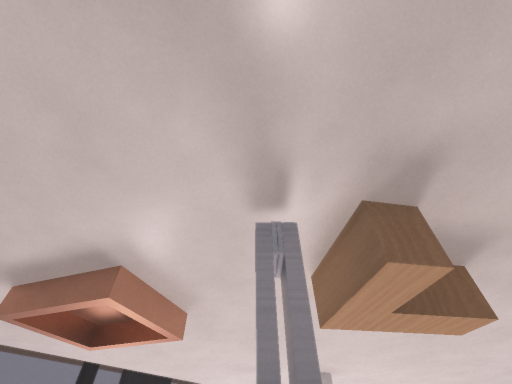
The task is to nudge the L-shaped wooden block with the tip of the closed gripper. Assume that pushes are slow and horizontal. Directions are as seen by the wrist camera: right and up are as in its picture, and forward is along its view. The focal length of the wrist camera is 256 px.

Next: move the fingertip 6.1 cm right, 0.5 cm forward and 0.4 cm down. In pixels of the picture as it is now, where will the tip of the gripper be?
(398, 241)

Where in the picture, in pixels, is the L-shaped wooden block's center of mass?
(390, 285)

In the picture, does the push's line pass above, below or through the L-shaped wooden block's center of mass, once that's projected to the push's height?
Above it

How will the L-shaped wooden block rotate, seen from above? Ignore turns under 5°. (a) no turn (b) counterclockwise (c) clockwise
c

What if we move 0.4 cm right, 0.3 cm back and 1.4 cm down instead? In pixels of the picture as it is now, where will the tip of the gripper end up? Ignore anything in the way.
(283, 266)
